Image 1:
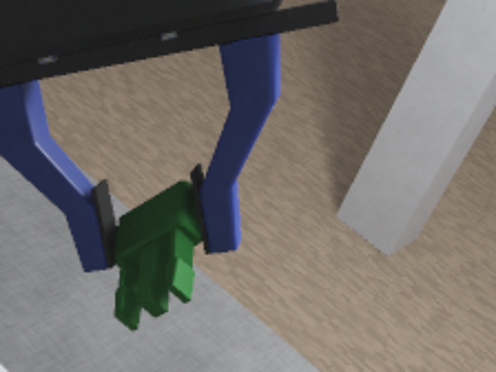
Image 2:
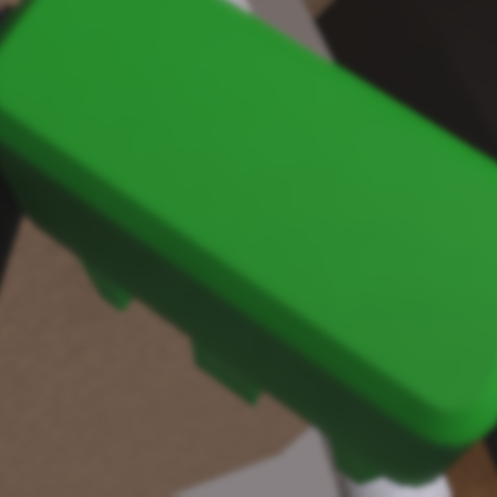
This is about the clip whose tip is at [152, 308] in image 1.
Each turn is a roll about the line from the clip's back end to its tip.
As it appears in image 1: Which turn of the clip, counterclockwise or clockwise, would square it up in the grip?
Clockwise
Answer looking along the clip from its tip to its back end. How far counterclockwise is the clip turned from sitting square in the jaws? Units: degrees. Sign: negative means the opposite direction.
25
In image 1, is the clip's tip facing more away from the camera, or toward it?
Toward
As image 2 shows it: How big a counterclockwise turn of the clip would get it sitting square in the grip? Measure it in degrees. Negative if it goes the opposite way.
25
